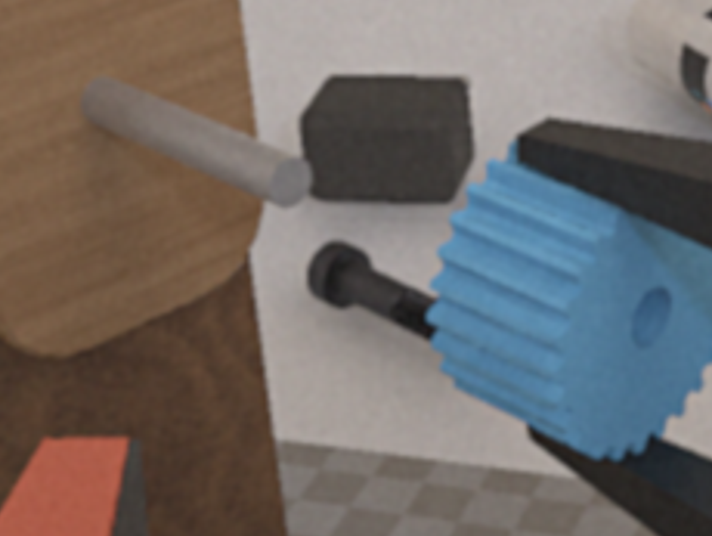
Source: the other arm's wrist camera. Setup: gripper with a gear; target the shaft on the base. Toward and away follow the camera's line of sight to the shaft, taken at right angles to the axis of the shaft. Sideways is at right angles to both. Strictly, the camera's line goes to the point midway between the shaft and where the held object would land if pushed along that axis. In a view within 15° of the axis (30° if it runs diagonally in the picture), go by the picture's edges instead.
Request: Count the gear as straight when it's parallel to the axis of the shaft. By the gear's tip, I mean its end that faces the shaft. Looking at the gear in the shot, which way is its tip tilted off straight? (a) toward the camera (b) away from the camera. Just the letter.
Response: a
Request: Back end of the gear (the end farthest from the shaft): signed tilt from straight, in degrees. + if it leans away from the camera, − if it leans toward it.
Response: 7°
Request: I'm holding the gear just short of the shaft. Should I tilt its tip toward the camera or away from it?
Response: Away from the camera.
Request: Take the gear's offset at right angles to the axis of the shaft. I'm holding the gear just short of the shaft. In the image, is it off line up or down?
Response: up
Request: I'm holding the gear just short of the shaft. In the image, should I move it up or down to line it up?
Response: down
